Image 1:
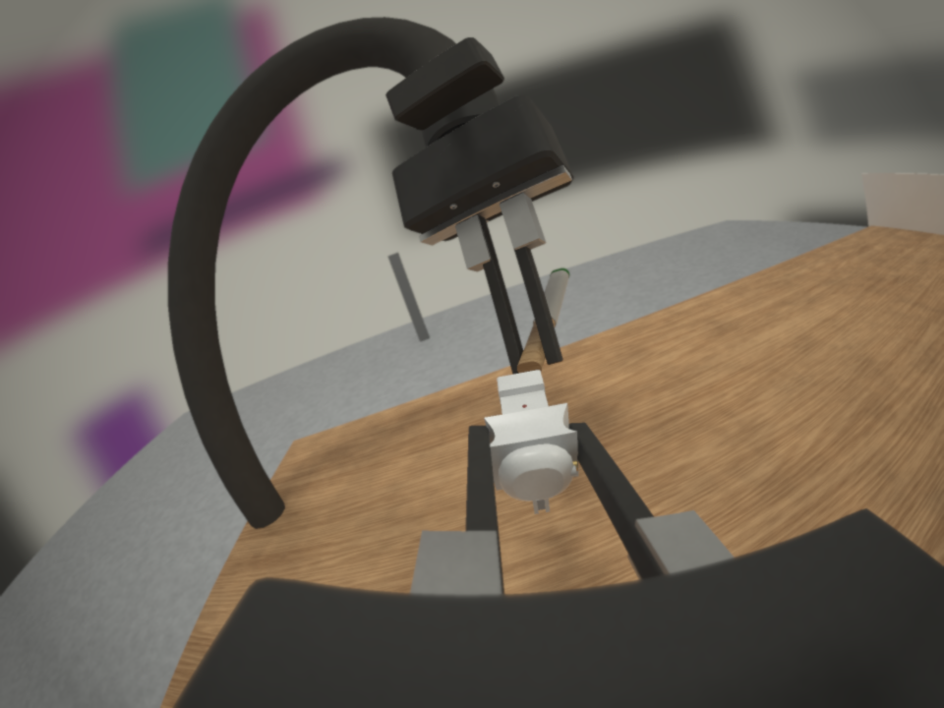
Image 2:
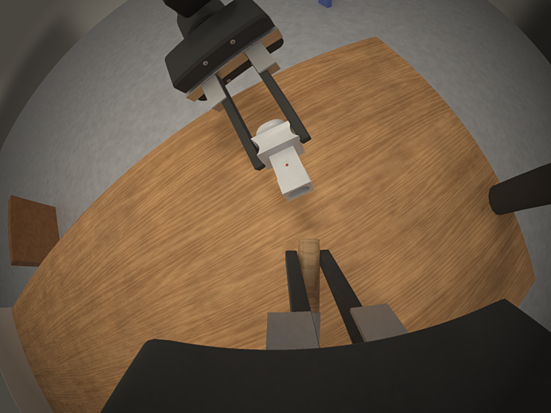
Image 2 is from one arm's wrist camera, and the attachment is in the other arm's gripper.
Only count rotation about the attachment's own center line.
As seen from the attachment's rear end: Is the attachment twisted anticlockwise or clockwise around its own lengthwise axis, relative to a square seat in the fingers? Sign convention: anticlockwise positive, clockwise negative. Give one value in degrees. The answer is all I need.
11
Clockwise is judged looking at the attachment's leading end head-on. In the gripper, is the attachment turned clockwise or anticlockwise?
clockwise
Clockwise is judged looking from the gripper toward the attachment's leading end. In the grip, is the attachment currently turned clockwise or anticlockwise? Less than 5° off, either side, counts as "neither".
anticlockwise
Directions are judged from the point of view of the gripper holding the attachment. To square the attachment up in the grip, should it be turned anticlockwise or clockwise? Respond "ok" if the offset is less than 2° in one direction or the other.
clockwise
